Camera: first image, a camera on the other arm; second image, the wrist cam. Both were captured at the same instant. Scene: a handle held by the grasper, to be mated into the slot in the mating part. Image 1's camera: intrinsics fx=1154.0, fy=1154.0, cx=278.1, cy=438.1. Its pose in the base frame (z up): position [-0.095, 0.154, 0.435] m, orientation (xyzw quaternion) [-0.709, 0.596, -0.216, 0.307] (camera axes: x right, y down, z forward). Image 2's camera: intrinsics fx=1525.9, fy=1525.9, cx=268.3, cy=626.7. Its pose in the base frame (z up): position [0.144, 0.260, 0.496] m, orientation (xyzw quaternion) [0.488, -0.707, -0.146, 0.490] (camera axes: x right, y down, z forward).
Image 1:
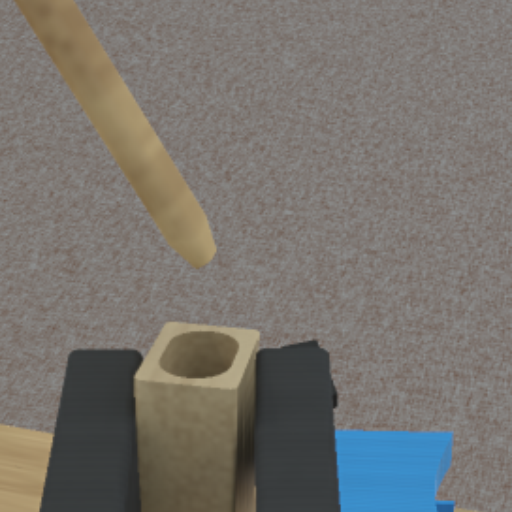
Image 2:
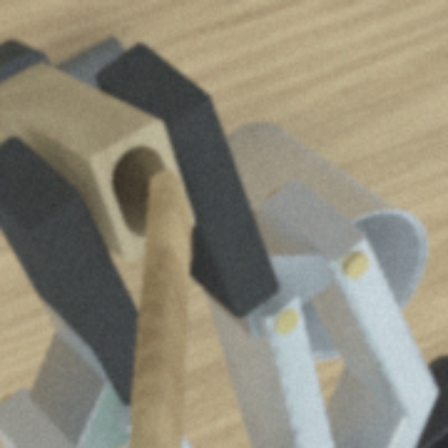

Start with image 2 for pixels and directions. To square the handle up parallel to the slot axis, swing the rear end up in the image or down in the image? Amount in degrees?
up, 25°

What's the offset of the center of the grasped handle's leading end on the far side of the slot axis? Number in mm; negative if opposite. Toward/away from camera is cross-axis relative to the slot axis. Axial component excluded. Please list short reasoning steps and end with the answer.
Image 2: leading end at (171, 187), slot at (144, 192)
Image 1: leading end at (206, 259), slot at (199, 353)
Let g be the gap along the axis, d the offset away from image 2's camera, and s the offset downward in image 2
s ≈ -2.4 mm
In image 2 it looks 2.9 mm out along the axis: 0.55 g + 0.84 d + 0.01 s = 2.9
In image 1 it looks 11.0 mm out along the axis: 0.9 g - 0.38 d - 0.19 s = 11.0
Solving: g = 10.3 mm, d = -3.3 mm
Answer: -3.3

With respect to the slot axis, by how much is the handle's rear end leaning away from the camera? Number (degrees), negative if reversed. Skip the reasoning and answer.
-22

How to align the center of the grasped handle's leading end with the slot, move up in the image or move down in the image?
down
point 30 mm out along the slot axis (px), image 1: (200, 95)
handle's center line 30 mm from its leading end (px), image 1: (59, 23)
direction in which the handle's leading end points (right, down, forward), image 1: [0.51, 0.79, 0.34]
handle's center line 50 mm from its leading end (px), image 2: (158, 407)
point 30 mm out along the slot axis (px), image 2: (261, 259)
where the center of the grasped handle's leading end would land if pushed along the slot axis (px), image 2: (134, 166)
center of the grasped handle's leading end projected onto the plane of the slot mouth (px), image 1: (205, 339)
